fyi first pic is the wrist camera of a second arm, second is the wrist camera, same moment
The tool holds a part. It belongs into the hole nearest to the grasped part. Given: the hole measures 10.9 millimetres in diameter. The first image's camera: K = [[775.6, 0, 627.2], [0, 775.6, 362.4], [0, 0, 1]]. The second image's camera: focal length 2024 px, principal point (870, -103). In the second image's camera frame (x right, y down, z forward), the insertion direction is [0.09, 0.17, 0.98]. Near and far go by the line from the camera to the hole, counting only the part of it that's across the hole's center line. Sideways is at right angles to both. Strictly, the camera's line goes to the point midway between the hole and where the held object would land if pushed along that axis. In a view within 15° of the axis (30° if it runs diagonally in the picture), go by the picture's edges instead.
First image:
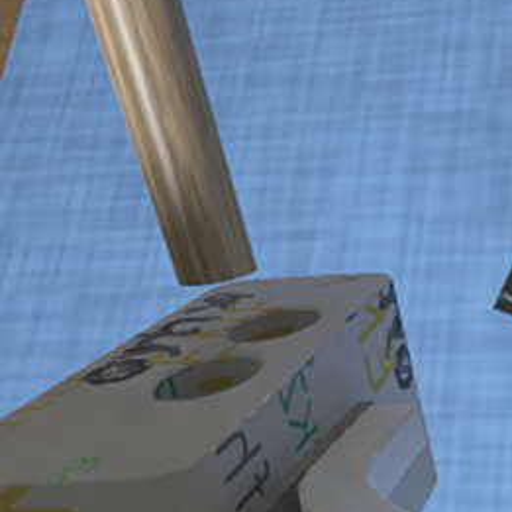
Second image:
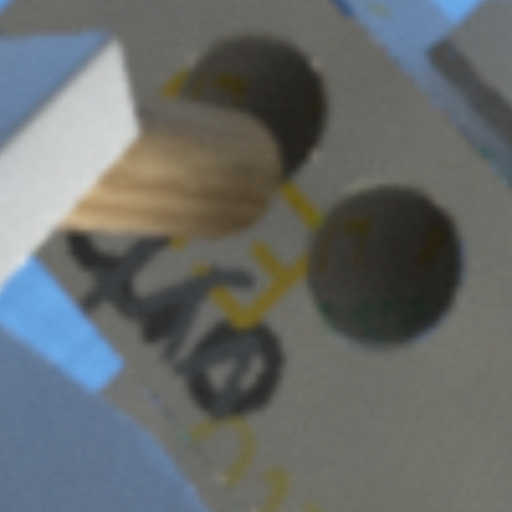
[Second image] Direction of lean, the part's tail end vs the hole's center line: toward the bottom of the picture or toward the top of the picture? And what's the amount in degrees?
Up, 1 degree
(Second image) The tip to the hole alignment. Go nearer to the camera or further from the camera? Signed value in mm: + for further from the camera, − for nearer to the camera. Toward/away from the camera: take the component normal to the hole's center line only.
2.1
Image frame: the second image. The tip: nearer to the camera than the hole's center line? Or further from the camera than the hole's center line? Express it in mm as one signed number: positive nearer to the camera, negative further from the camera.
2.1
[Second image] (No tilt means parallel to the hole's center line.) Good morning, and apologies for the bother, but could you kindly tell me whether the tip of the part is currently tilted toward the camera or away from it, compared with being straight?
Toward
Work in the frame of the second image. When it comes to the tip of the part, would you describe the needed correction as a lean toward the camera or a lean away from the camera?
Away
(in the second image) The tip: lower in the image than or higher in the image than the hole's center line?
Lower
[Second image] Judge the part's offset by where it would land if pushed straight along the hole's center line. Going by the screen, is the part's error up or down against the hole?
The error is down on the screen.
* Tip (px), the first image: (218, 276)
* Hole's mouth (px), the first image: (273, 322)
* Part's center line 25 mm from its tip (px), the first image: (147, 43)
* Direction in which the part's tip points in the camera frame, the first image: [0.10, 0.93, 0.37]
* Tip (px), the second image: (219, 174)
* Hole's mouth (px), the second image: (247, 112)
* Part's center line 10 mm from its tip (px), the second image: (143, 163)
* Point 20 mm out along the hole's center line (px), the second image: (117, 90)
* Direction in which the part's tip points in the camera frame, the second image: [0.15, 0.20, 0.97]
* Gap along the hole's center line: 7.8 mm
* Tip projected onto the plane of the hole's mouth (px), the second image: (265, 178)
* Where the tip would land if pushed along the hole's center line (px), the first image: (239, 337)
